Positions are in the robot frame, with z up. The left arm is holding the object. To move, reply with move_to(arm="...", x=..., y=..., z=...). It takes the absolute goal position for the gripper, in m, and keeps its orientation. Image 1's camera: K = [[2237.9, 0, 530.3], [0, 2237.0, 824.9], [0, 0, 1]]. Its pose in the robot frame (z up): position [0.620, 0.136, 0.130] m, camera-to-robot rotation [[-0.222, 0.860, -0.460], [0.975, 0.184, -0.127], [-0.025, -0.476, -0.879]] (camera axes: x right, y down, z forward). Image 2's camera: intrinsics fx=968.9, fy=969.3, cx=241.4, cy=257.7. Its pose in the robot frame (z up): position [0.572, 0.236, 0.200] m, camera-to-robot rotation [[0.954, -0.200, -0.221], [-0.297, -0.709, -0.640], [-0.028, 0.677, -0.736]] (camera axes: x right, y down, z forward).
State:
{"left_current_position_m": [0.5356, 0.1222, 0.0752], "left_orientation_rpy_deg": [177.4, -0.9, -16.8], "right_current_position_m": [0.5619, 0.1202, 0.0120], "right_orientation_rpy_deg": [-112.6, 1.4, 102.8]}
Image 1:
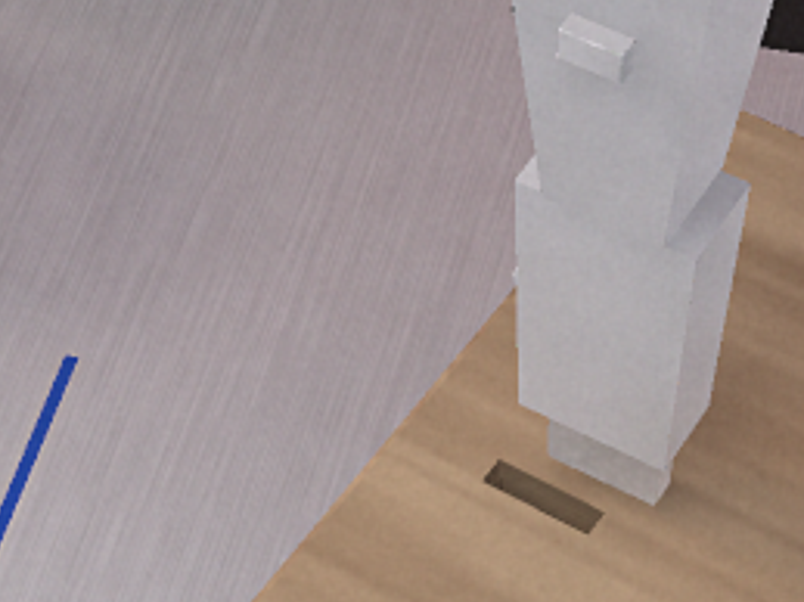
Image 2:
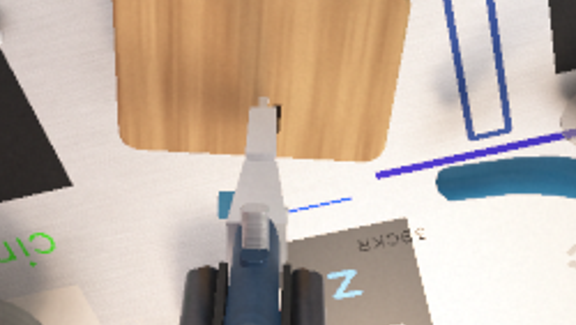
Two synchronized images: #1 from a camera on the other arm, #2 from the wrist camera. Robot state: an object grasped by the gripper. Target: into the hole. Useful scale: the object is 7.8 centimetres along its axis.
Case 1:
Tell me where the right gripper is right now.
[0.5619, 0.1202, 0.0120]

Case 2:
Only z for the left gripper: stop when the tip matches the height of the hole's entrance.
move_to(arm="left", x=0.5356, y=0.1222, z=0.0739)

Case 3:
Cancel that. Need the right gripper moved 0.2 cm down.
move_to(arm="right", x=0.5619, y=0.1202, z=0.0100)
